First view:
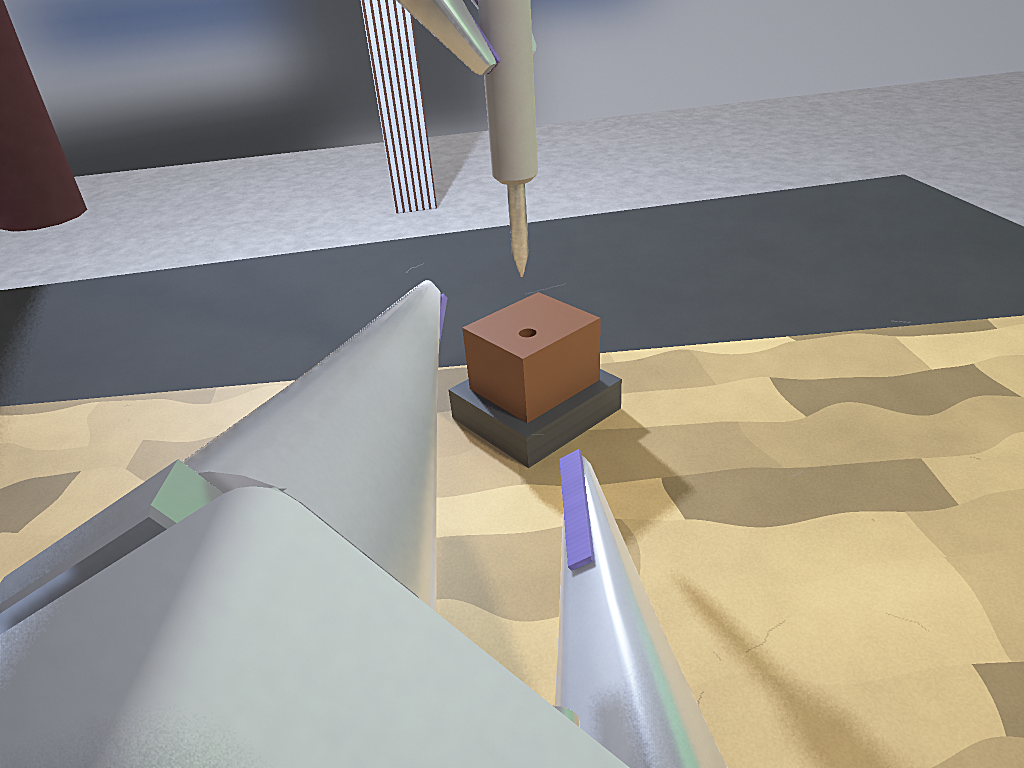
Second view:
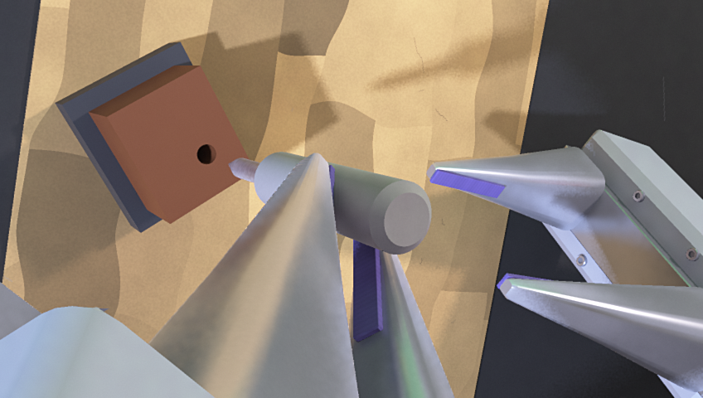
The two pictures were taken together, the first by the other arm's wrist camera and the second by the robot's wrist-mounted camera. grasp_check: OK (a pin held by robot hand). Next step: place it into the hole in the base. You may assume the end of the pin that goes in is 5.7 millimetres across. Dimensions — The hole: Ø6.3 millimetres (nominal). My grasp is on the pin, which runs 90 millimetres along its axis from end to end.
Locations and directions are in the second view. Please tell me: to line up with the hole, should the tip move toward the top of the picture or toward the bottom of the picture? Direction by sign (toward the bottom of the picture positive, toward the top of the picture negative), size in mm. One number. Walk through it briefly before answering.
Tip at (229, 164), hole at (206, 154)
Gap along the axis ≈ 21.4 mm
Pushed straight in, it lands at (204, 156)
Its miss has a component of 2.6 px toward the bottom of the picture
Scale that way ≈ 3.18 px/mm
Offset = 2.6 / 3.18 = 0.8 mm
Answer: -0.8

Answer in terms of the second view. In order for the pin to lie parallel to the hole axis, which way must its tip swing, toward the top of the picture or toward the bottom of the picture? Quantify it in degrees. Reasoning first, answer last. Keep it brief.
Tip at (229, 164)
50 mm back along its center line: (308, 188)
If it were straight, that would be at (308, 188)
The difference has a component of 0.0 px toward the bottom of the picture
At about 4.31 px/mm, that's 0.0 / 4.31 = 0.0 mm
Its tail end leans asin(0.0 / 50) = 0° that way
Answer: 0°
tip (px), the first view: (521, 276)
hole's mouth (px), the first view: (527, 332)
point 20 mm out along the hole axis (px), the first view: (524, 280)
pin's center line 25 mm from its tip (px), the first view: (517, 203)
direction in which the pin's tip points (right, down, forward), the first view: [0.06, 0.83, 0.55]
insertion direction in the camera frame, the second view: [-0.51, -0.15, 0.85]
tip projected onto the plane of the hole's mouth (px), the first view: (525, 332)
